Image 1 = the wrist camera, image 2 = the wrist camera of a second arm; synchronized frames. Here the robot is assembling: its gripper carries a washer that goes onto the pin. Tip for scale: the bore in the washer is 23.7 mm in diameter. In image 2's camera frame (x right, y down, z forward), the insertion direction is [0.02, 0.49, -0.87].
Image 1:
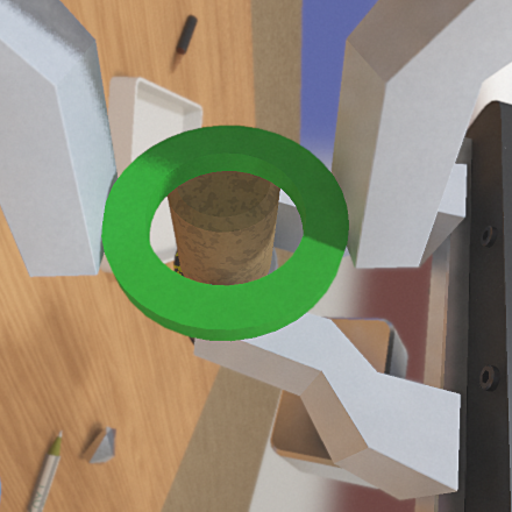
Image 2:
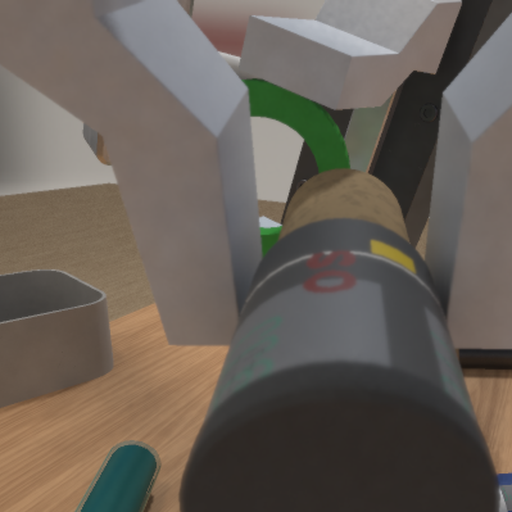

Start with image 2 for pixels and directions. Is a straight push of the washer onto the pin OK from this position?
Not yet. Move the washer 17.8 mm right and 1.4 mm farther from the camera. Then slide it straight on.
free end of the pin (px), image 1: (223, 177)
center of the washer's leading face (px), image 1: (226, 229)
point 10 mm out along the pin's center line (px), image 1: (222, 141)
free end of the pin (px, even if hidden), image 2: (344, 223)
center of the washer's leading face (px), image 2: (260, 178)
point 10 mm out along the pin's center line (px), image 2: (344, 206)
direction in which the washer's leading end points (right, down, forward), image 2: [0.02, 0.47, -0.88]
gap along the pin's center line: 9.1 mm
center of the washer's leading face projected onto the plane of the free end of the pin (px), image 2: (253, 192)
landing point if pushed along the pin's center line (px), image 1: (227, 259)
